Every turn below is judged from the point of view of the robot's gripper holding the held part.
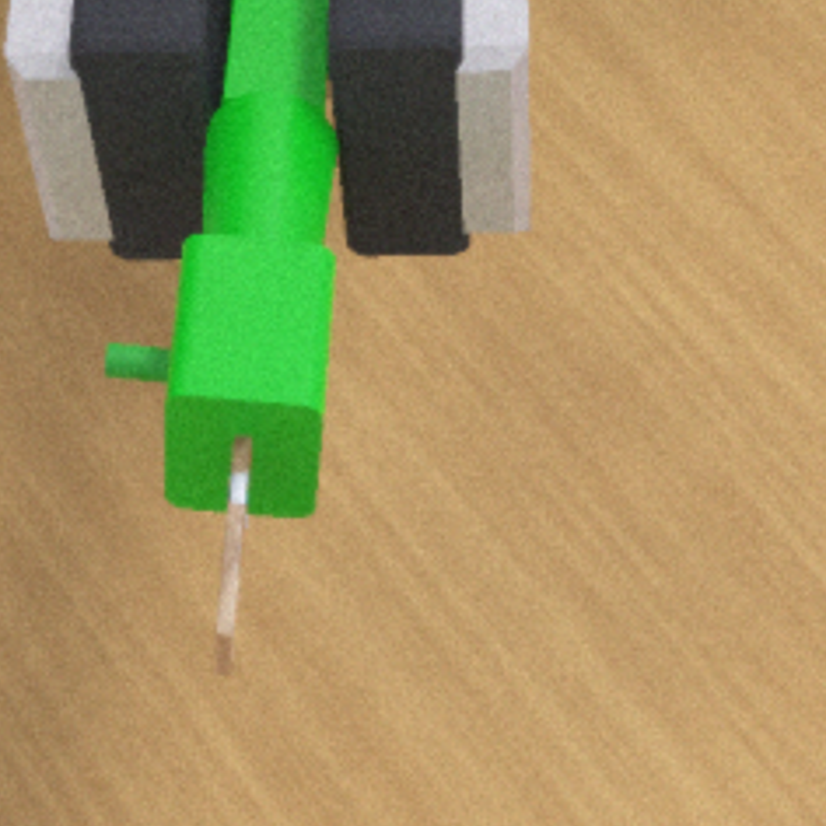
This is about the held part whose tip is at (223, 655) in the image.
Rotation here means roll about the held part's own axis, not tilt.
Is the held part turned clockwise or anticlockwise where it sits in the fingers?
anticlockwise
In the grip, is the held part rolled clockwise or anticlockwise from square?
anticlockwise
